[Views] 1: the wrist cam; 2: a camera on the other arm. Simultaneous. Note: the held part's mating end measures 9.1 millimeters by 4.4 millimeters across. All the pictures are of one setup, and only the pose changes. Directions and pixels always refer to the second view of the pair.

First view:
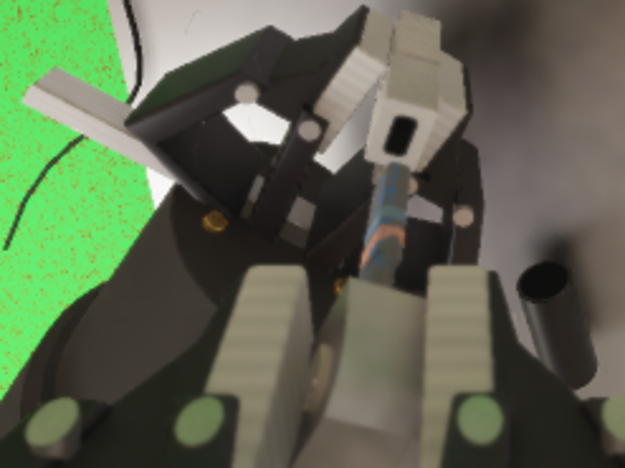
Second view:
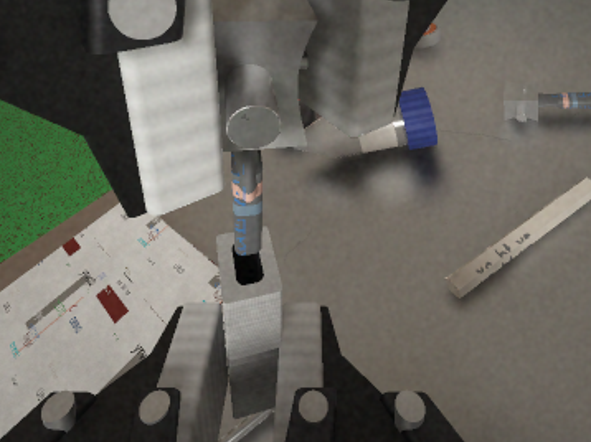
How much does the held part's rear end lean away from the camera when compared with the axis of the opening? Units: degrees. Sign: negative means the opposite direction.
-5
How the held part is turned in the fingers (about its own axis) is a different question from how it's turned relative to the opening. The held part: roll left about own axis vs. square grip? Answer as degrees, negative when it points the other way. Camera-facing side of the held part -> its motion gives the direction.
23

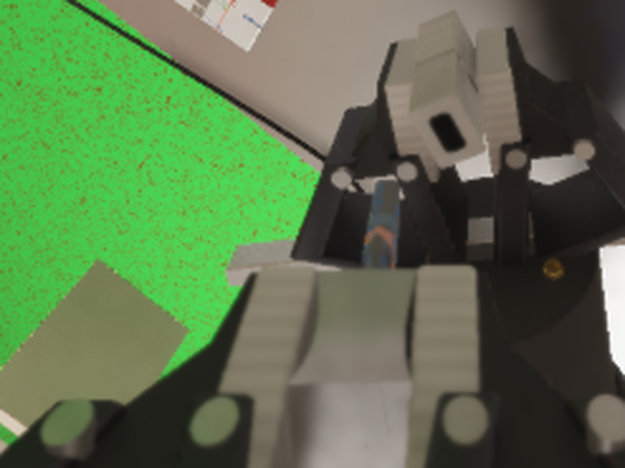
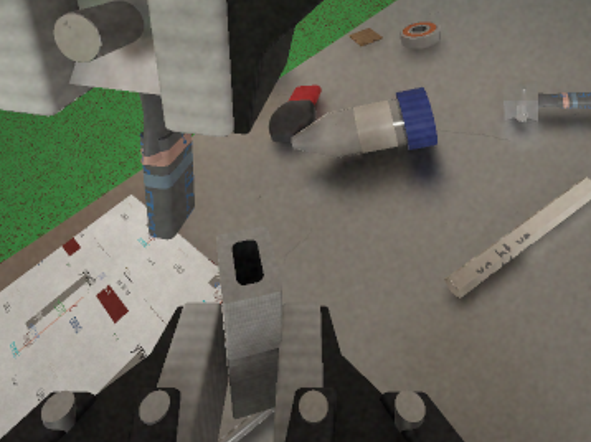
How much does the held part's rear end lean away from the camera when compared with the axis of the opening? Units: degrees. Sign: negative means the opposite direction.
5
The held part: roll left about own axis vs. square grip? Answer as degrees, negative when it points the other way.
0

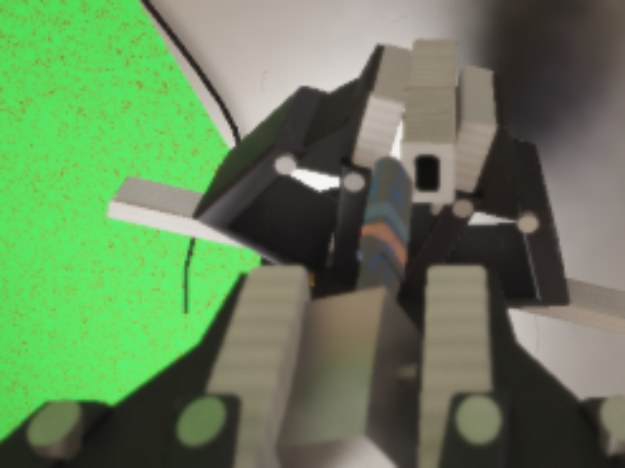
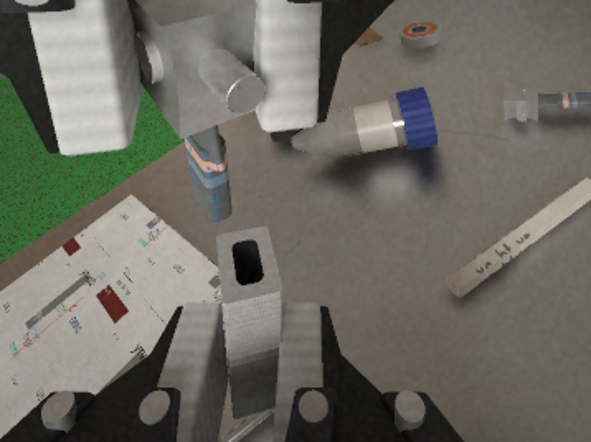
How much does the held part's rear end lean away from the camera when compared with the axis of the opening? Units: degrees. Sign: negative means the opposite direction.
-7
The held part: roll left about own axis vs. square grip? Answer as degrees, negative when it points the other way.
-21
